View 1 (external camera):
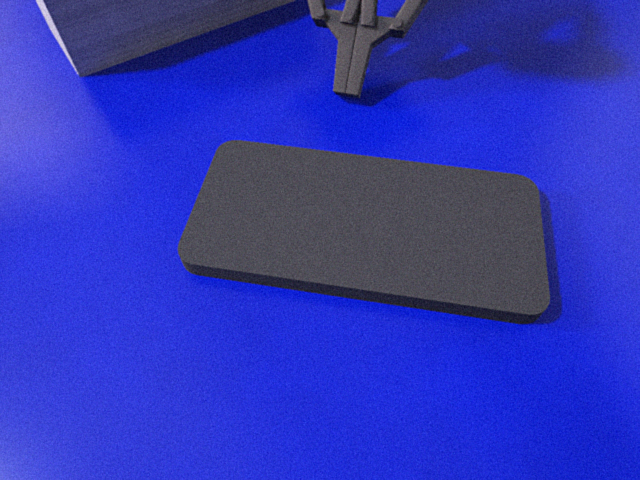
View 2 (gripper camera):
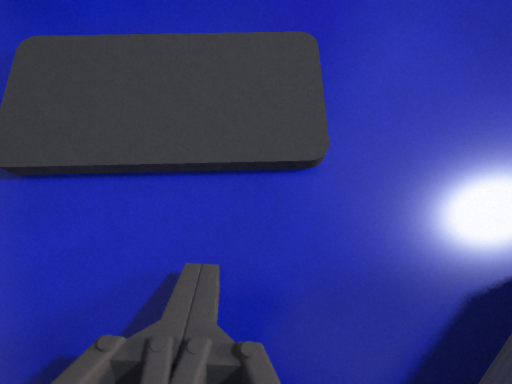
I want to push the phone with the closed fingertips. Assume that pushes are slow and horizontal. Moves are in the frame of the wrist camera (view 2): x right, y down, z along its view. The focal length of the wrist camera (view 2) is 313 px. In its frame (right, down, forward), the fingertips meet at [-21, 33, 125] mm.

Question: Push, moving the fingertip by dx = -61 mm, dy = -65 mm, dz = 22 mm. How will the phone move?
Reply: It slides, and turns clockwise by about 20° (seen from above).
